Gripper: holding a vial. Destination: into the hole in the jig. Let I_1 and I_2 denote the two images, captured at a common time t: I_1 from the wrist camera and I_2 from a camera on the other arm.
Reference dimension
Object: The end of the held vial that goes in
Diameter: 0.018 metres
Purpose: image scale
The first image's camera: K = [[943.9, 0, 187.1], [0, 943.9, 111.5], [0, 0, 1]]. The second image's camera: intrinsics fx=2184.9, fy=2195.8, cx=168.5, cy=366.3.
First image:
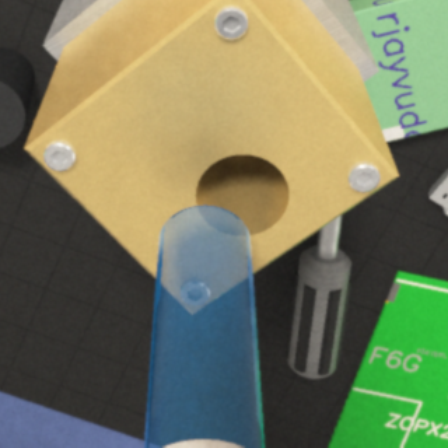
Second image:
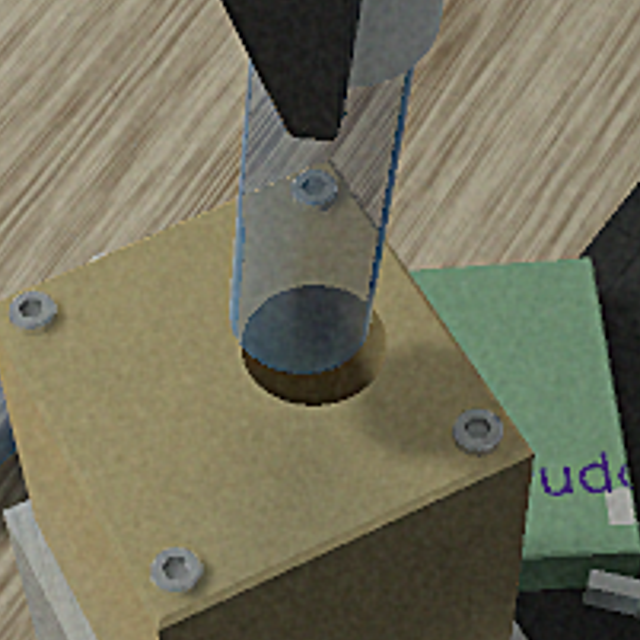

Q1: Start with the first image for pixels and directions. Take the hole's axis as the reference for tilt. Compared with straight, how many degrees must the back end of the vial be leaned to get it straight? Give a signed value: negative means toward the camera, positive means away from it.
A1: -5.4°
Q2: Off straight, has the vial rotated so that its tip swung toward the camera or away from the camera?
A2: Toward the camera
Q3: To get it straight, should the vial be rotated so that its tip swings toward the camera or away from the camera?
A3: Away from the camera
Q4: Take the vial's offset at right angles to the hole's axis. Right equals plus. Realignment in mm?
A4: 8 mm
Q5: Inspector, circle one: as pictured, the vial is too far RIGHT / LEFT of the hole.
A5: Left
